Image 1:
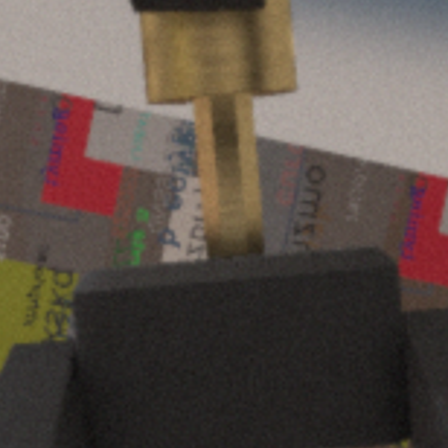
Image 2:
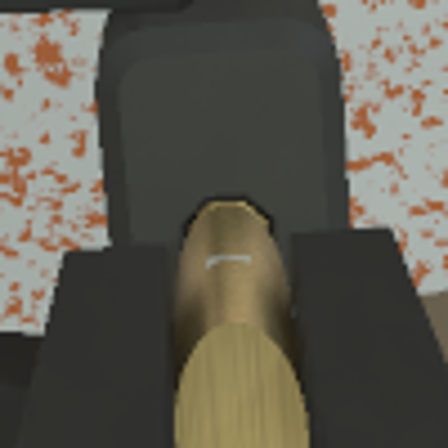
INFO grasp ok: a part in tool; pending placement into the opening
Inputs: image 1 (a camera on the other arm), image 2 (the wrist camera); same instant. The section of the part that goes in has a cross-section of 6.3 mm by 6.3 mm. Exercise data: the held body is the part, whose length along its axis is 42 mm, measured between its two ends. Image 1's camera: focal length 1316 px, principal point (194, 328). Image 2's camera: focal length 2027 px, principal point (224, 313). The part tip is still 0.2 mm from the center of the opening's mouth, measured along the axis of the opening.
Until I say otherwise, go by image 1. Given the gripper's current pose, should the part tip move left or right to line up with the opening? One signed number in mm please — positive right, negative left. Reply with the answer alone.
0
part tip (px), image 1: (235, 255)
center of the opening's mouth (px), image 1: (239, 257)
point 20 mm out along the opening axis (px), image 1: (223, 70)
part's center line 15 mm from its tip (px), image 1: (223, 116)
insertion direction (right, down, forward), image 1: [0.09, 0.99, 0.07]
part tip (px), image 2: (228, 237)
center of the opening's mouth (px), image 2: (228, 240)
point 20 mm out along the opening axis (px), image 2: (235, 324)
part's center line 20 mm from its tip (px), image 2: (234, 320)
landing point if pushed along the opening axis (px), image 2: (228, 236)
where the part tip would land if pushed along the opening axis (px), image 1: (235, 257)

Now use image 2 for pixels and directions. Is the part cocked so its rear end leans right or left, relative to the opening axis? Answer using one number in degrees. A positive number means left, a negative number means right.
0

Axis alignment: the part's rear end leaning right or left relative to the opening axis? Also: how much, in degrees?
0 deg
